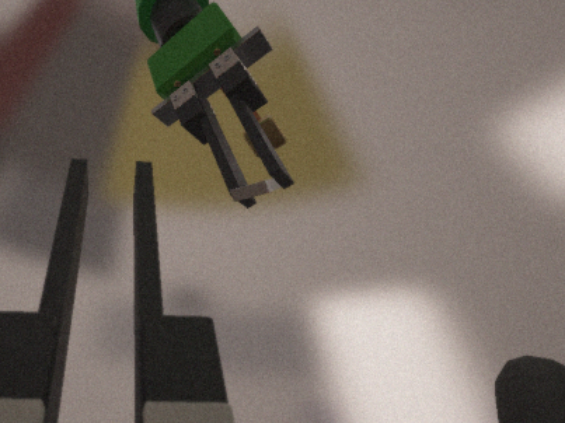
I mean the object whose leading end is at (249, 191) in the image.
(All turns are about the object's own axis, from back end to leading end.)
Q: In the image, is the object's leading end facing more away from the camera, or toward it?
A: toward

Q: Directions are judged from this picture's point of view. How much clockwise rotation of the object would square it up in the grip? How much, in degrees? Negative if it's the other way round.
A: -13

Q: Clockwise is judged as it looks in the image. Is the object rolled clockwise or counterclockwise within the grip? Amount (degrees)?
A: clockwise, 13°
